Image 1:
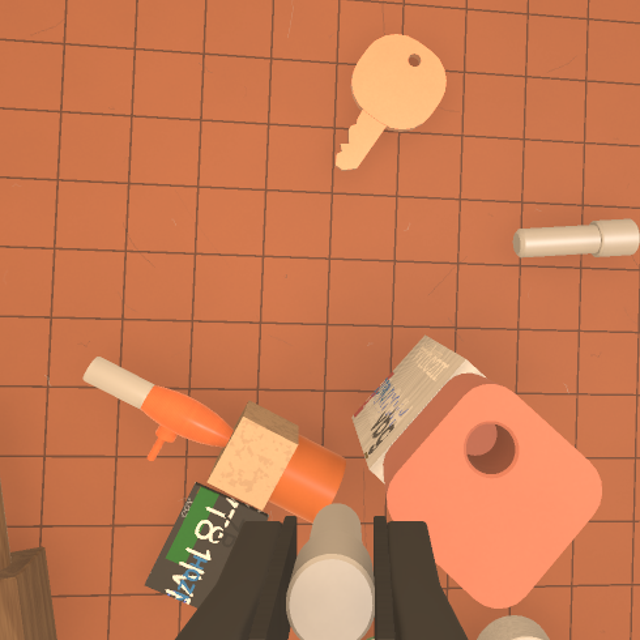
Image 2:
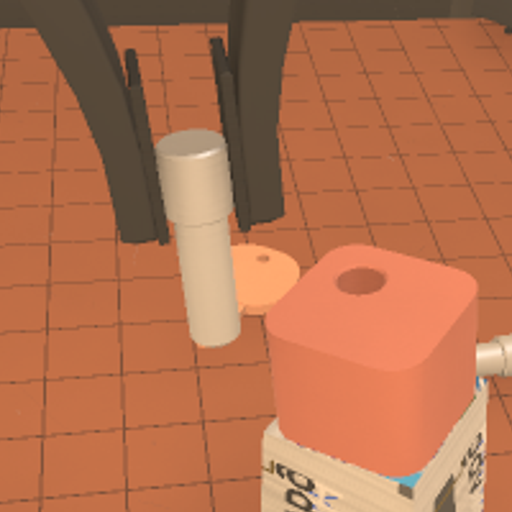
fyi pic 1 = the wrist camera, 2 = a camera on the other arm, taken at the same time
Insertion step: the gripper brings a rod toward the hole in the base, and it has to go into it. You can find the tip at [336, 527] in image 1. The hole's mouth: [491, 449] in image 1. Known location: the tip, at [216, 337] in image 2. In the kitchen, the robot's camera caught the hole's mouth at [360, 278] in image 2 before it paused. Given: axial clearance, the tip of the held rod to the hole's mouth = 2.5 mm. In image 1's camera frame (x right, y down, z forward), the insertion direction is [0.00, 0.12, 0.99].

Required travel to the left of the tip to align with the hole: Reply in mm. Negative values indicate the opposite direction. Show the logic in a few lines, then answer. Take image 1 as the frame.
Tip at [336, 527], hole at [491, 449]
Gap along the axis ≈ 2.5 mm
Pushed straight in, it lands at [337, 523]
Its miss has a component of 154.6 px to the left
Scale that way ≈ 5.32 px/mm
Offset = 154.6 / 5.32 = 29.1 mm
Answer: -29.1
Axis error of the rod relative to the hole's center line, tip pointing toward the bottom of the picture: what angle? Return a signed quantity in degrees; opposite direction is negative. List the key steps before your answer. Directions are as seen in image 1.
Tip at [336, 527]
30 mm back along its center line: [332, 584]
If it were straight, that would be at [326, 601]
The difference has a component of 16.5 px toward the top of the picture
At about 7.85 px/mm, that's 16.5 / 7.85 = 2.1 mm
Its back end leans asin(2.1 / 30) = 4° that way, so its tip points toward the bottom of the picture
Answer: 4
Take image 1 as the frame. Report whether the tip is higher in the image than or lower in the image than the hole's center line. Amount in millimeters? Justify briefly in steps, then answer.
Tip at [336, 527], hole at [491, 449]
Gap along the axis ≈ 2.5 mm
Pushed straight in, it lands at [337, 523]
Its miss has a component of 73.7 px toward the bottom of the picture
Scale that way ≈ 5.52 px/mm
Offset = 73.7 / 5.52 = 13.4 mm
Answer: lower, 13.4 mm
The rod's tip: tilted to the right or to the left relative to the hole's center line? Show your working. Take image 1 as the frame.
Tip at [336, 527]
30 mm back along its center line: [332, 584]
If it were straight, that would be at [326, 601]
The difference has a component of 5.9 px to the right
At about 7.41 px/mm, that's 5.9 / 7.41 = 0.8 mm
Its back end leans asin(0.8 / 30) = 2° that way, so its tip points to the left
Answer: left
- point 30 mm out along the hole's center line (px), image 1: [534, 493]
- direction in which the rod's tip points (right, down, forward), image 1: [-0.03, 0.19, 0.98]
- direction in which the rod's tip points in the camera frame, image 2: [0.05, 0.84, 0.53]
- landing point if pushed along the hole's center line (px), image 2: [218, 348]
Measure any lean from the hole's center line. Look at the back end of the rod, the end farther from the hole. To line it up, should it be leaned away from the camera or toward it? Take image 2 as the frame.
Toward it
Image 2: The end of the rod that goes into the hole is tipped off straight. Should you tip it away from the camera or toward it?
away
